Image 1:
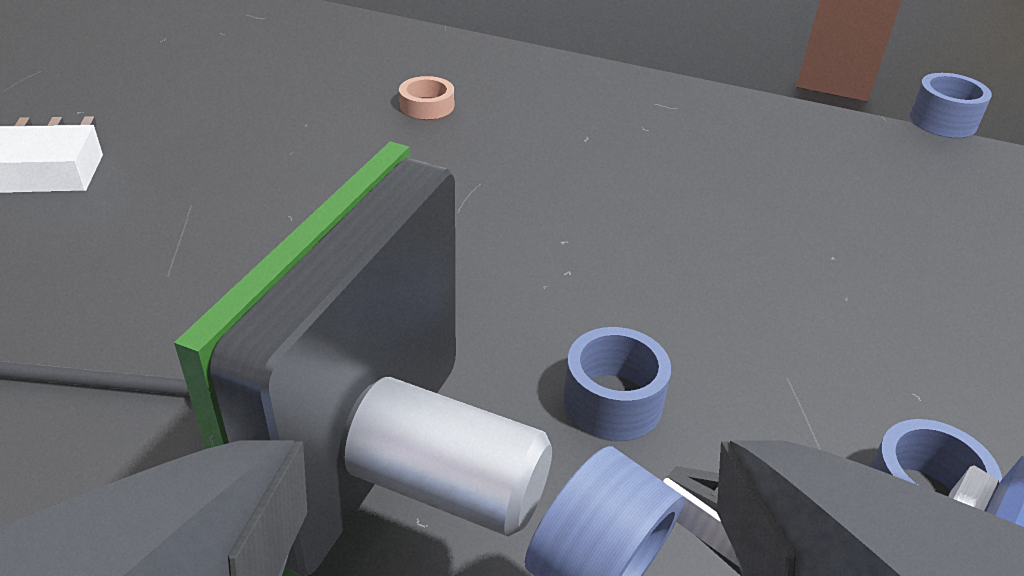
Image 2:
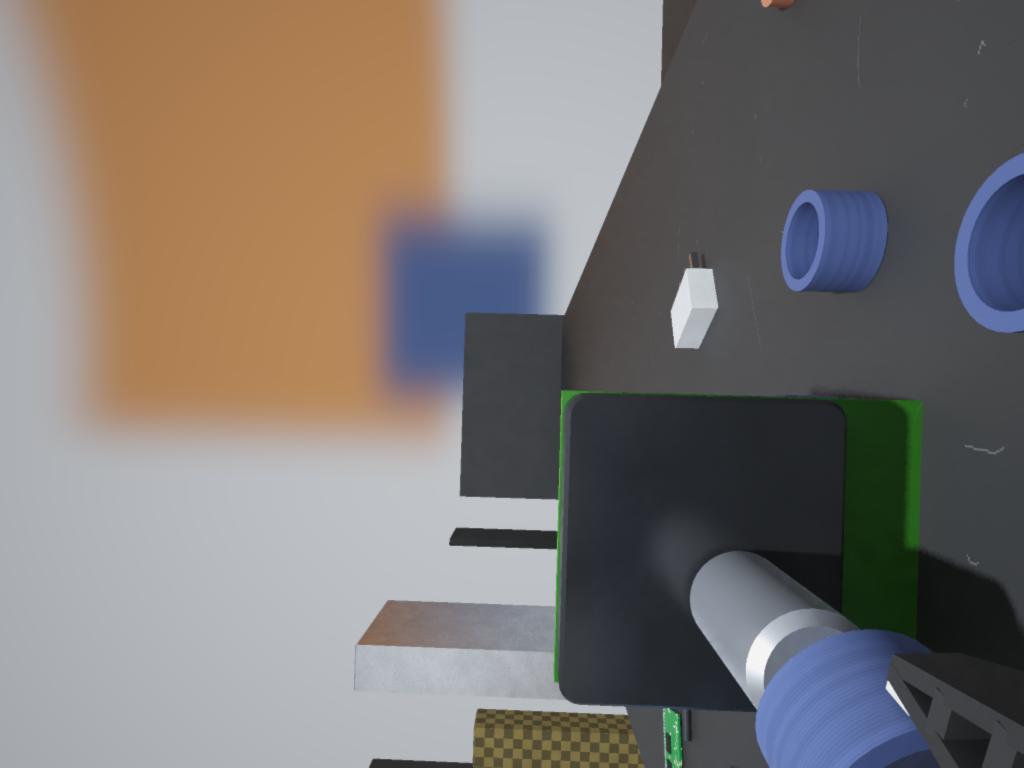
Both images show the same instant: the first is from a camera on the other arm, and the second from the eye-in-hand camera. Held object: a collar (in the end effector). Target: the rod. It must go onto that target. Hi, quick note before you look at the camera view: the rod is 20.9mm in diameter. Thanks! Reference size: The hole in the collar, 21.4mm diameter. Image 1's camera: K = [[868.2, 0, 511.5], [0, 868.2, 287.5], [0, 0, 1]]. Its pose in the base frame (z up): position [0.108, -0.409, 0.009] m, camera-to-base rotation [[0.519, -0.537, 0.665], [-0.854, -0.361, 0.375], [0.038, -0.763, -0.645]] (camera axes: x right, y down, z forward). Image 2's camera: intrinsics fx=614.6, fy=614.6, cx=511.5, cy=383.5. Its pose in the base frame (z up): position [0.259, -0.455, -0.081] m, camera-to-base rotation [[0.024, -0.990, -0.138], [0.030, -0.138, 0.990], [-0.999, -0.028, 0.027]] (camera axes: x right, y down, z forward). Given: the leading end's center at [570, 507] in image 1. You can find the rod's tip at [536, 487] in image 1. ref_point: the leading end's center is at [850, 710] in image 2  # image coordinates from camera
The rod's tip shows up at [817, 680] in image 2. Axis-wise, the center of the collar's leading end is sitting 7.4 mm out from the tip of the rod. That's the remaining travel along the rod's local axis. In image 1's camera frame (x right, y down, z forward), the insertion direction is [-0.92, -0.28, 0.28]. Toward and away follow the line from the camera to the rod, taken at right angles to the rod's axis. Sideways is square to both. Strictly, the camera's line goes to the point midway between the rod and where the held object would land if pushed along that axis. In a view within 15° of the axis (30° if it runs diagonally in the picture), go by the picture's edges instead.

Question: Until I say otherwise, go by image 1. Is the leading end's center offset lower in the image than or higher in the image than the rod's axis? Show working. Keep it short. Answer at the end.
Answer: Leading end at [570, 507], rod at [536, 487]
Gap along the axis ≈ 7.4 mm
Pushed straight on, it lands at [534, 493]
Its miss has a component of 6.9 px toward the bottom of the picture
Scale that way ≈ 5.33 px/mm
Offset = 6.9 / 5.33 = 1.3 mm
Answer: lower
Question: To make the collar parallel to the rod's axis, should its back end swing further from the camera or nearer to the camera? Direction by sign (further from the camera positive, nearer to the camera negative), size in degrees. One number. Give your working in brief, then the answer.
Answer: If it were straight, the collar would be seen about 82° from end-on
It's seen about 77° from end-on
Its back end leans 82 - 77 = 5° nearer to the camera, so its leading end points further from the camera
Answer: 5
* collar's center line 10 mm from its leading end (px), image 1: [613, 539]
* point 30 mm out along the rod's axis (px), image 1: [688, 544]
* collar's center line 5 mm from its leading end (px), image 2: [871, 739]
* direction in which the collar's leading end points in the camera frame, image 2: [-0.05, -0.28, 0.96]
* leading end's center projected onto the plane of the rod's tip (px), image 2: [825, 685]
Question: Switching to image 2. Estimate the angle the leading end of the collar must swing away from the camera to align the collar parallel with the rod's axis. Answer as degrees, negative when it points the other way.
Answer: 15
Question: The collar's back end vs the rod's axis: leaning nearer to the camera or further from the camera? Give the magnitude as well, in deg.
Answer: 15° further
